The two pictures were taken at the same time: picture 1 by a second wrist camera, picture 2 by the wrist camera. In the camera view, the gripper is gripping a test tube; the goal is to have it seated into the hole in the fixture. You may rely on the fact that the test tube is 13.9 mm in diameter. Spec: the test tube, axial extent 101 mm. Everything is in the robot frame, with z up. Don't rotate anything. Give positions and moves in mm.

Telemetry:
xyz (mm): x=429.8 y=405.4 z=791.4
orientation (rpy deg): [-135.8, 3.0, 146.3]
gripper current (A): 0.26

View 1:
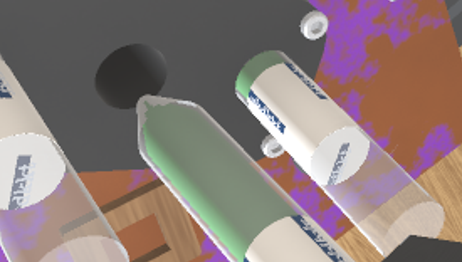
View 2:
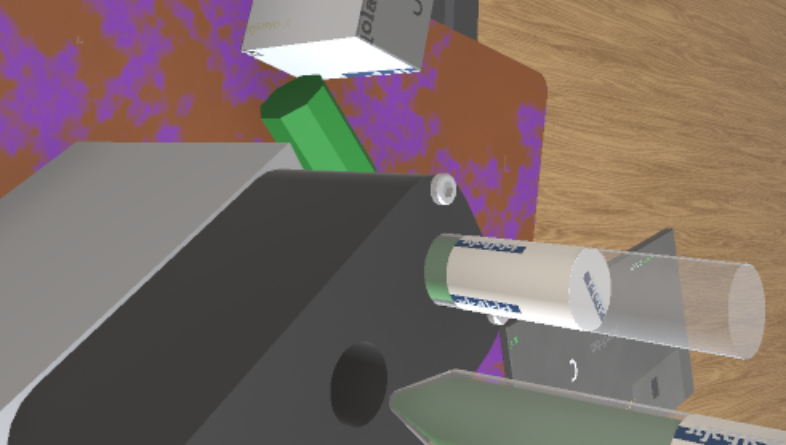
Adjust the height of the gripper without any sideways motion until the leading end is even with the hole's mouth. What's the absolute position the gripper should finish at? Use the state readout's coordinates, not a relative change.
x=429.8 y=405.4 z=782.9
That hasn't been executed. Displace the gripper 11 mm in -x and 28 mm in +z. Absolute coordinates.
x=418.8 y=405.4 z=819.4
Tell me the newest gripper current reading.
0.26 A
